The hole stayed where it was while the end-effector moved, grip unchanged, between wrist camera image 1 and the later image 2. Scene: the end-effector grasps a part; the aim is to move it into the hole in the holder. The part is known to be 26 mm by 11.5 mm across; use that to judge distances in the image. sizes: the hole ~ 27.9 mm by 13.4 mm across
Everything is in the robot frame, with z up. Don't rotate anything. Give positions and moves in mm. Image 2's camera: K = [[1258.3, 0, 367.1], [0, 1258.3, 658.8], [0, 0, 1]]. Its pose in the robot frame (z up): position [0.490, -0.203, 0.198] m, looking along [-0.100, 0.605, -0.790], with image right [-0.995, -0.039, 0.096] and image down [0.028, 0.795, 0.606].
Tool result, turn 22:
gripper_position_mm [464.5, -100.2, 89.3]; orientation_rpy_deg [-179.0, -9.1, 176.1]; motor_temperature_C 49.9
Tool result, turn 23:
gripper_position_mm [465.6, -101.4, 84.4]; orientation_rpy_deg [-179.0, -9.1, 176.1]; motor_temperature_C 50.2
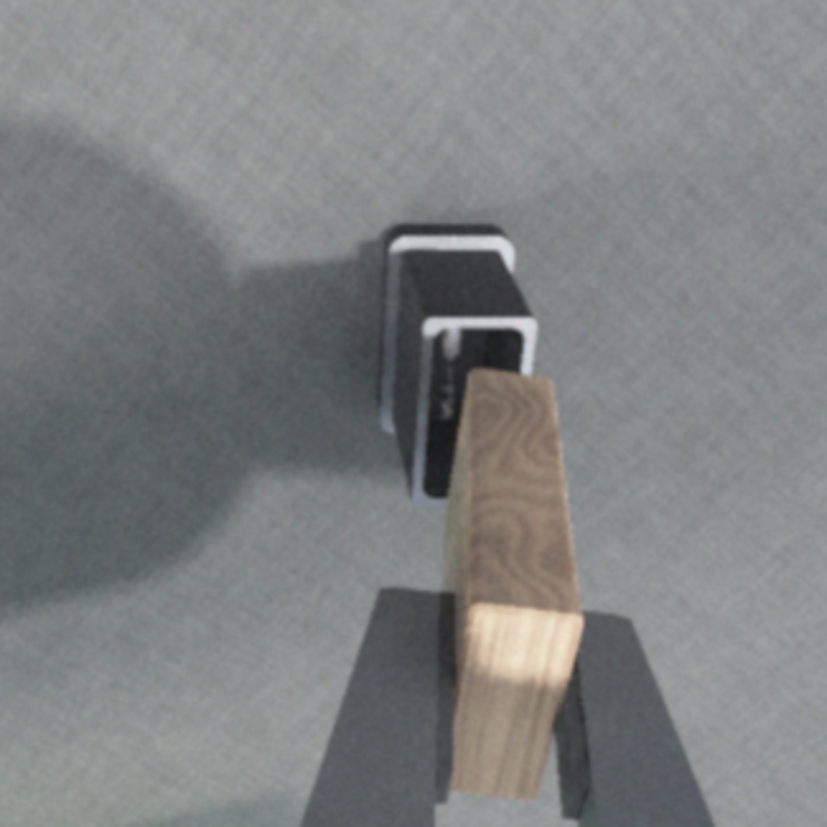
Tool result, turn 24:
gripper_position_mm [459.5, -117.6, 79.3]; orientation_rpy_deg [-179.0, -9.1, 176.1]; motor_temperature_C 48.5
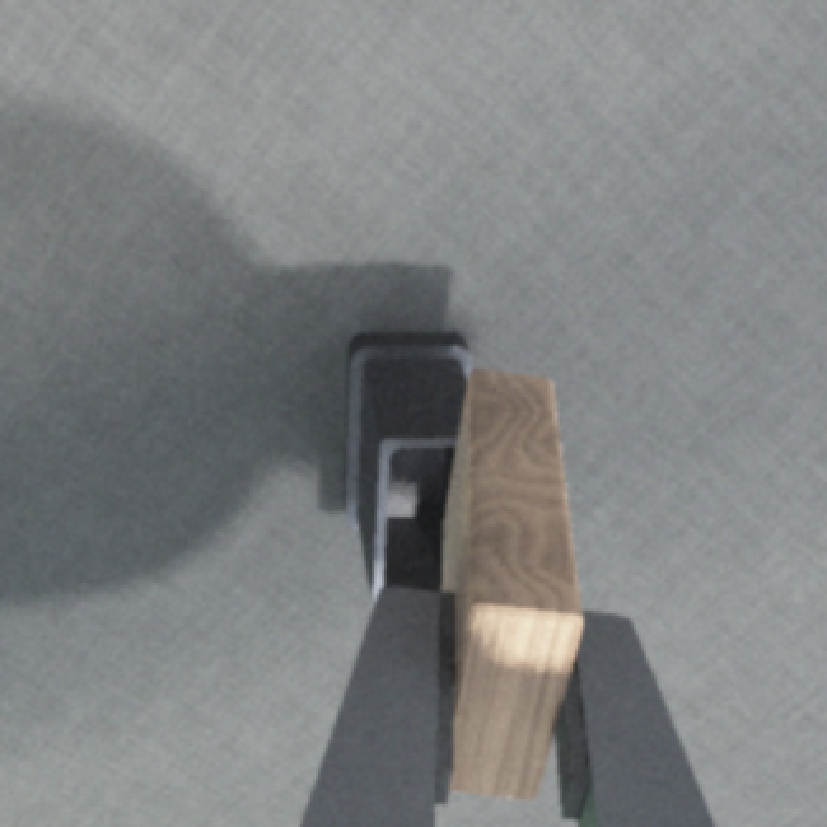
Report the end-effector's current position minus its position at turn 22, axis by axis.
[-5.0, -17.4, -10.0]

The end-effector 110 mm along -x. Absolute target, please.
[349.5, -117.6, 79.3]
